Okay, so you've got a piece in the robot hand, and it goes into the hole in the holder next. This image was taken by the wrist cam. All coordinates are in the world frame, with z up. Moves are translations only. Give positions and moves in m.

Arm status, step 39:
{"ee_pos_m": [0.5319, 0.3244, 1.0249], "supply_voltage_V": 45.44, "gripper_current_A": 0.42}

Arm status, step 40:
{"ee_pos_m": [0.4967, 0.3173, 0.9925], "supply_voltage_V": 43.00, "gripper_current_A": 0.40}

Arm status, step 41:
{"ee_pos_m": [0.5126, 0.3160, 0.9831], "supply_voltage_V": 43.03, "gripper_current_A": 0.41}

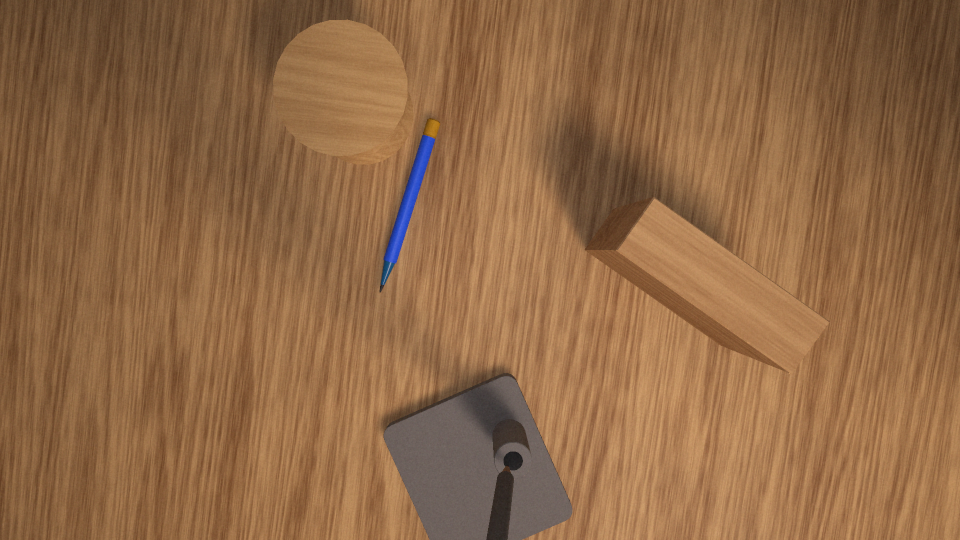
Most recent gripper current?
0.41 A

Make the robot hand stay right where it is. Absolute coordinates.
[0.5126, 0.3160, 0.9831]
